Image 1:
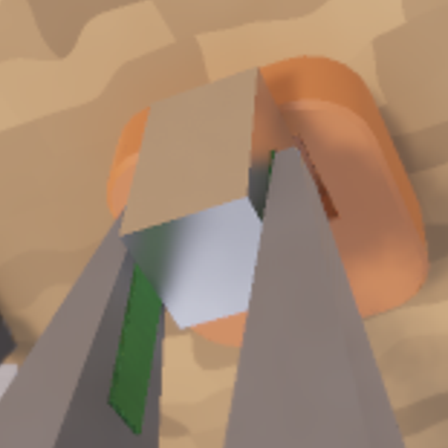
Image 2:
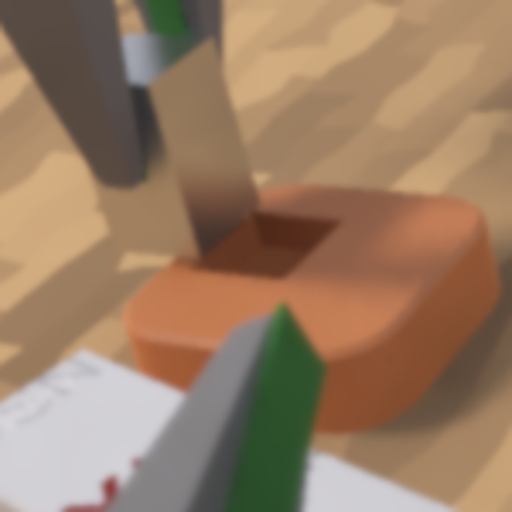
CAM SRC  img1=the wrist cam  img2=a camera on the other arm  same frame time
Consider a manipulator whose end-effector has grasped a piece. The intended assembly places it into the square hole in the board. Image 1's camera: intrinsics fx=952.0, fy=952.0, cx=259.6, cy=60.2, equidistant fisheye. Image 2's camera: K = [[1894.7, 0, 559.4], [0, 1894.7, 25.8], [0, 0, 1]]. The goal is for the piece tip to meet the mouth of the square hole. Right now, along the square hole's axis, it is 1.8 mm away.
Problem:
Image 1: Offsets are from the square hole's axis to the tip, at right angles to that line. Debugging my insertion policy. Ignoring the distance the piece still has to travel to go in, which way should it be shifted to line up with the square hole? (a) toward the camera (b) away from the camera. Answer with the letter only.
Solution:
b
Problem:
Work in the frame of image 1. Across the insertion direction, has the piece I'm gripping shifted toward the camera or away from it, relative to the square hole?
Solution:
It has shifted toward the camera.
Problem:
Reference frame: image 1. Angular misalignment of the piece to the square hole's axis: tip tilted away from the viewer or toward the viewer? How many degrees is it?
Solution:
away, 2°
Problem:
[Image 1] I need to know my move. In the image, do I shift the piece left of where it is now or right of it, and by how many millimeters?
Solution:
Right of it, 7 mm
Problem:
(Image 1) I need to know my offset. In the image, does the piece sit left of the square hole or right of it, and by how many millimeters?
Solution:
Left of it, 7 mm
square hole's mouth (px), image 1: [267, 194]
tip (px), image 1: [227, 130]
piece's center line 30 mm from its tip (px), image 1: [212, 259]
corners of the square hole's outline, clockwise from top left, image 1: [193, 169], [297, 136], [338, 217], [239, 246]
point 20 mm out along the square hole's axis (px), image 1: [263, 278]
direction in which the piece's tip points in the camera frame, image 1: [0.04, -0.50, 0.87]
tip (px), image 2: [188, 227]
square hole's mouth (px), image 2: [266, 244]
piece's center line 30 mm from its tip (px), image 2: [139, 67]
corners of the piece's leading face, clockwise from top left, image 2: [114, 251], [177, 198], [261, 203], [200, 258]
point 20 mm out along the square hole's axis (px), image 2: [237, 137]
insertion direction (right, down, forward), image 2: [0.17, 0.90, 0.40]
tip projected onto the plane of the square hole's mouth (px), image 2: [191, 236]
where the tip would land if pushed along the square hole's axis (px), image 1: [228, 123]
